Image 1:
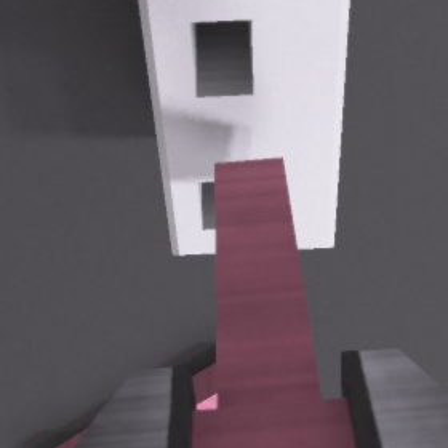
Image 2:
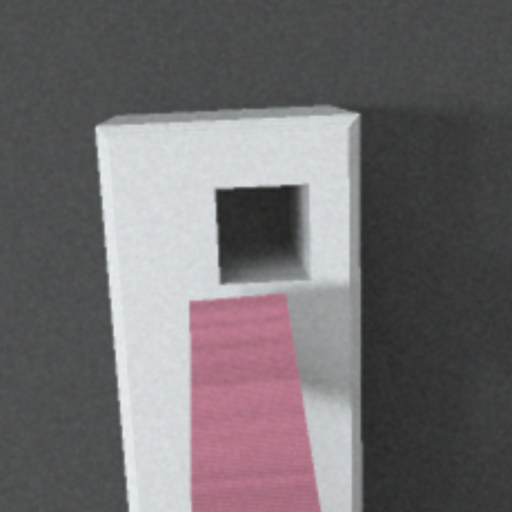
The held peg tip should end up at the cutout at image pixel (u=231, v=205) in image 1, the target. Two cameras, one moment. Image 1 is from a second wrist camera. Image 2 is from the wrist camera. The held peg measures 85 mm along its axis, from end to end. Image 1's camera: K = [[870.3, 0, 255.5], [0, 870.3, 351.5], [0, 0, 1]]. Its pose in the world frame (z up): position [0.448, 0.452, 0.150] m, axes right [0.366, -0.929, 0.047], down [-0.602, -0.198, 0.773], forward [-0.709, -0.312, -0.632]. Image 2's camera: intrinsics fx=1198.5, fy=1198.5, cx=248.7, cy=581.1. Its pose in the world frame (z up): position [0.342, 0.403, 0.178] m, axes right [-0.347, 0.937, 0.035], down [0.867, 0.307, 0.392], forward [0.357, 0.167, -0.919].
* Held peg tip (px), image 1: (251, 191)
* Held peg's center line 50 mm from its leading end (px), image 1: (268, 398)
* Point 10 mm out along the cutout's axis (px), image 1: (233, 246)
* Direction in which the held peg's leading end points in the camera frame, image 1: [-0.04, -0.60, 0.80]
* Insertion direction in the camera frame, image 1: [-0.05, -0.77, 0.63]
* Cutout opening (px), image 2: (263, 235)
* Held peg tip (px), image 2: (241, 340)
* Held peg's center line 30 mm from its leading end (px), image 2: (253, 485)
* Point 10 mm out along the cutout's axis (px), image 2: (268, 246)
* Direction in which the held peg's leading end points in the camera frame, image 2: [-0.04, -0.60, 0.80]
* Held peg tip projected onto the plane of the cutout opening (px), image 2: (239, 325)
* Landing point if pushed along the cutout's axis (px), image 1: (249, 156)
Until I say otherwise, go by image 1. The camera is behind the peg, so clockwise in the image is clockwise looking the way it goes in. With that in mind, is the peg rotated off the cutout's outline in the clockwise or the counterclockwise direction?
It's rotated off in the counterclockwise direction.
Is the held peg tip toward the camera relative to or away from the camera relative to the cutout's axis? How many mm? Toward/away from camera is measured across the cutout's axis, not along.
Toward, 10 mm
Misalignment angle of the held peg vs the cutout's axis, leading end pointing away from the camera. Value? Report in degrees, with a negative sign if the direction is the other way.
+14
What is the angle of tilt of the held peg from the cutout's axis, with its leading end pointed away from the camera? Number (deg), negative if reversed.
+14
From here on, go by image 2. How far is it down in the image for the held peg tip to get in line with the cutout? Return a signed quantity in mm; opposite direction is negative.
-10
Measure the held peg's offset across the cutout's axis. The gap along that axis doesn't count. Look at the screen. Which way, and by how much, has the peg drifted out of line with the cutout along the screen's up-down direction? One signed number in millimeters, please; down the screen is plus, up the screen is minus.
+10 mm
